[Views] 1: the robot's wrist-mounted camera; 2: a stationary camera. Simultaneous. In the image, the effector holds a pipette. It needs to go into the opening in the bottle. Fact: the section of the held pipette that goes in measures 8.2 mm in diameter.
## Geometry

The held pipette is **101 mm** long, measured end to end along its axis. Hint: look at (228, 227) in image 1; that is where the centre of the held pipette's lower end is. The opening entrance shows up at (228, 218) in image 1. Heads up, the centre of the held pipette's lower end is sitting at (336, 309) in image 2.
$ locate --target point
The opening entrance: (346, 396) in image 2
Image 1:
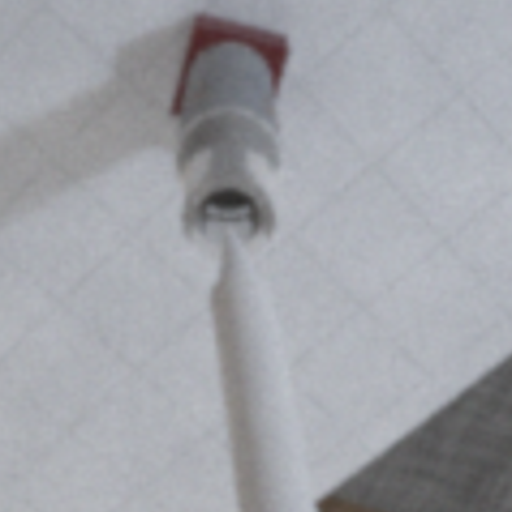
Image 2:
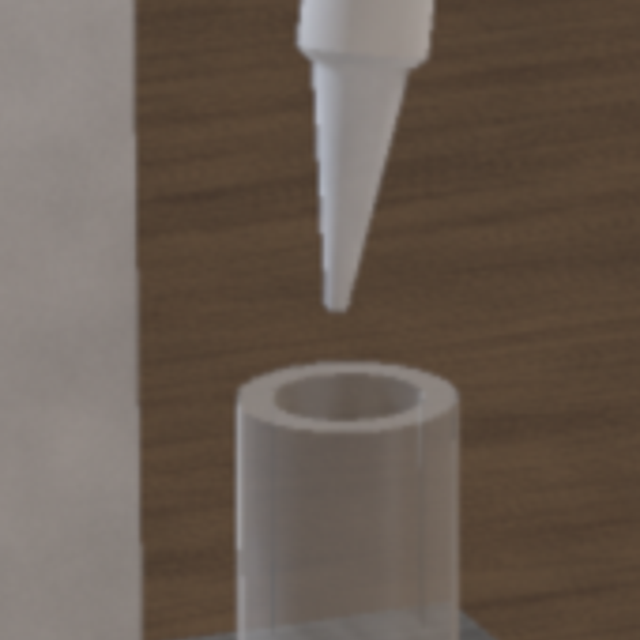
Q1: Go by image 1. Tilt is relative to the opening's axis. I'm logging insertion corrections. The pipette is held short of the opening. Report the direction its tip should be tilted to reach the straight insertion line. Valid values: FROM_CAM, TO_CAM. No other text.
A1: FROM_CAM
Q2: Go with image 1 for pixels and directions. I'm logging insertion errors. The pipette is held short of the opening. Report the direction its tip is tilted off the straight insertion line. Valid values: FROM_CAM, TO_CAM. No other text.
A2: TO_CAM
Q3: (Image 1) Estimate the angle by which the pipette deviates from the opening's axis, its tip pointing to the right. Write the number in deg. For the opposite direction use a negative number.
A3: -6
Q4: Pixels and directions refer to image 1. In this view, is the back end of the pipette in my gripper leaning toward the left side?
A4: No
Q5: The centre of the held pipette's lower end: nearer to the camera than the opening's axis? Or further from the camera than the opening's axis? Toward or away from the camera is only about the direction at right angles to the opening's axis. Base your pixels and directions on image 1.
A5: Nearer
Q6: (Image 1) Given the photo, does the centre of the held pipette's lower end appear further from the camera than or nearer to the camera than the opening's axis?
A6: Nearer
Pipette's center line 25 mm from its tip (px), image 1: (242, 304)
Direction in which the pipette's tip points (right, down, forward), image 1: [-0.07, -0.72, 0.69]
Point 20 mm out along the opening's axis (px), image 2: (346, 173)
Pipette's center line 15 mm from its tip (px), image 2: (354, 134)
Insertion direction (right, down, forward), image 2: [0.04, 0.92, 0.40]
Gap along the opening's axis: 8.1 mm
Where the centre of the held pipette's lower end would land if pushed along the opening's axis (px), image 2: (336, 399)
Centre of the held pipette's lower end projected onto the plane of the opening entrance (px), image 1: (228, 213)
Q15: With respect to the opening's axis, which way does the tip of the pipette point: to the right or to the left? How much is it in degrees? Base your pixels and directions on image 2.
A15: 6° left
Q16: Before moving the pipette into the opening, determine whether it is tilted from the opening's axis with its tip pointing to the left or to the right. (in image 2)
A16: Left
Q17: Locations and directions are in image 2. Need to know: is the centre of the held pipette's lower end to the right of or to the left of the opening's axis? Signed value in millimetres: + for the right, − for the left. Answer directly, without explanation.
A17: -0.9
